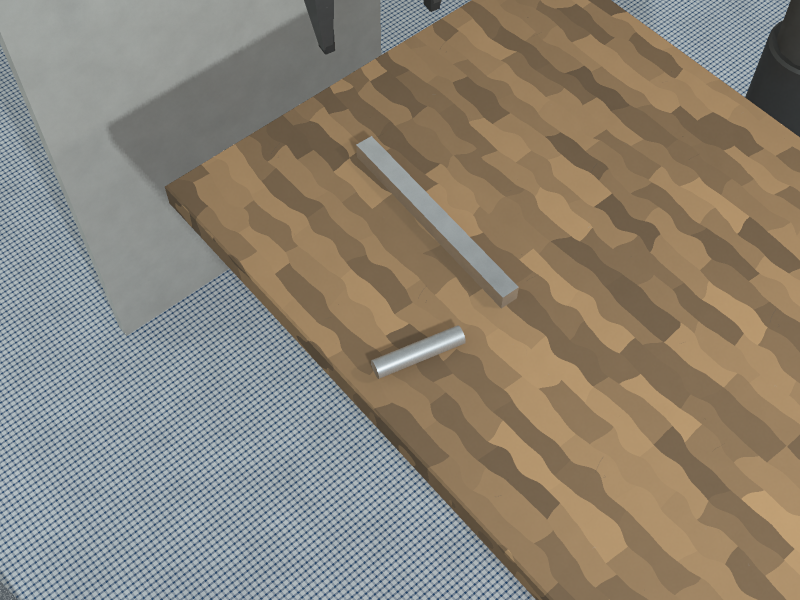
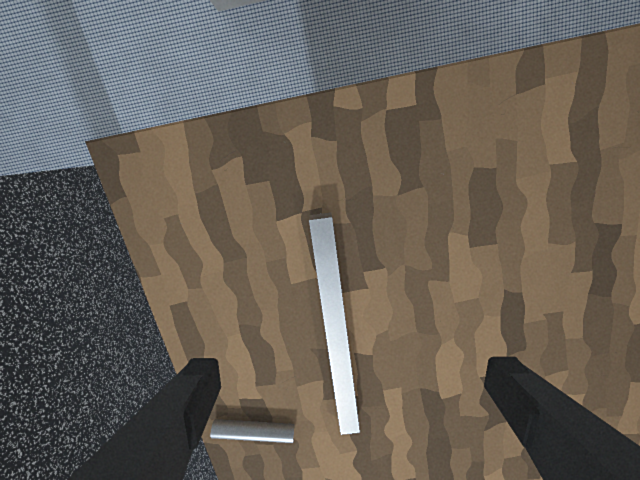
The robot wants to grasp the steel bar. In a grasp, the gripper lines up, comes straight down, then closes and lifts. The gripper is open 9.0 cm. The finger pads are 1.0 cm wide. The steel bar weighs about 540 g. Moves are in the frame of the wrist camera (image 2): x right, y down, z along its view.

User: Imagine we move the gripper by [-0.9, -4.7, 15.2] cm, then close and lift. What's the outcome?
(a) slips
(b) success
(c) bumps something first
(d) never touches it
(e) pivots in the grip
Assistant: e
